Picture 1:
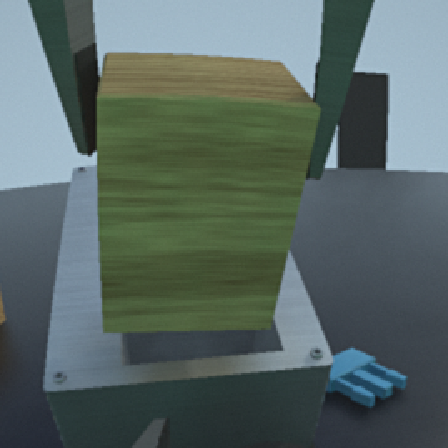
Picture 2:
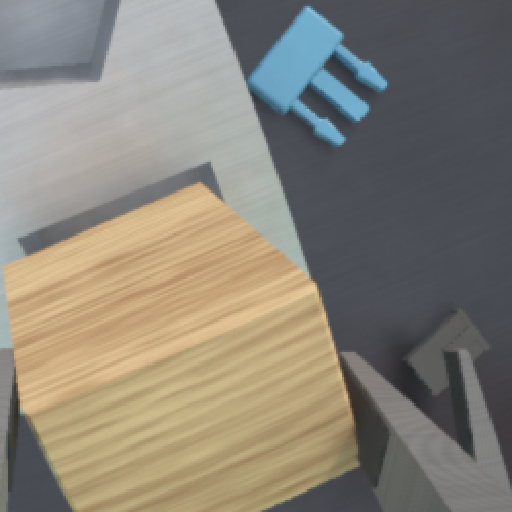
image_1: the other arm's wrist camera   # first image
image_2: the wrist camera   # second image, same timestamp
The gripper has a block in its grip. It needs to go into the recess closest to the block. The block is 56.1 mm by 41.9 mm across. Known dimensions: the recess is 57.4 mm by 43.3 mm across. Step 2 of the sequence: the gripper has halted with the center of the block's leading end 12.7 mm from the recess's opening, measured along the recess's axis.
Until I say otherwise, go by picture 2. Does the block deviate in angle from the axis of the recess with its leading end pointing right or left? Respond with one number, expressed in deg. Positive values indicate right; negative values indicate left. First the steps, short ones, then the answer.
Leading end at [129, 291]
50 mm back along its center line: [171, 372]
If it were straight, that would be at [153, 378]
The difference has a component of 19.7 px right
At about 4.65 px/mm, that's 19.7 / 4.65 = 4.2 mm
Its rear end leans asin(4.2 / 50) = 5° that way, so its leading end points left
=> -5
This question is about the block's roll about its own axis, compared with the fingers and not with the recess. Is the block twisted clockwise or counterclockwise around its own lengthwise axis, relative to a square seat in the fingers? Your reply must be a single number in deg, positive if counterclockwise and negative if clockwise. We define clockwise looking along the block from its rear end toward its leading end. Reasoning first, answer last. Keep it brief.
Across its leading end, its midline runs from [37, 331] to [221, 252]
Square in the fingers, that would run from [29, 293] to [225, 289]
So it's rolled about 24° counterclockwise
=> 24
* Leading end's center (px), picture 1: [182, 292]
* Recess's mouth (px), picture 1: [196, 316]
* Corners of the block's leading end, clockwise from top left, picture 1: [107, 260], [246, 259], [267, 329], [106, 333]
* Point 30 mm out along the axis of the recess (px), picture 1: [196, 251]
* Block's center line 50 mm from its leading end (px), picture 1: [193, 166]
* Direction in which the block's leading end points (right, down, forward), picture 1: [-0.12, 0.68, 0.73]
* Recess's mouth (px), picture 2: [141, 267]
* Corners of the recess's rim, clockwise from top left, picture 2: [17, 238], [210, 160], [257, 295], [76, 366]
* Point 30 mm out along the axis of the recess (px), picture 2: [154, 309]
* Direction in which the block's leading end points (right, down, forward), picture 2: [-0.08, -0.32, 0.94]
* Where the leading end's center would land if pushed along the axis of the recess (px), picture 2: [125, 275]
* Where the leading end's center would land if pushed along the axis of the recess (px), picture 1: [183, 318]
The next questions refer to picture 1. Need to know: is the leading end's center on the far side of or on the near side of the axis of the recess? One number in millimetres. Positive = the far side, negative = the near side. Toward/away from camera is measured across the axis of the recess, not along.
-0.8
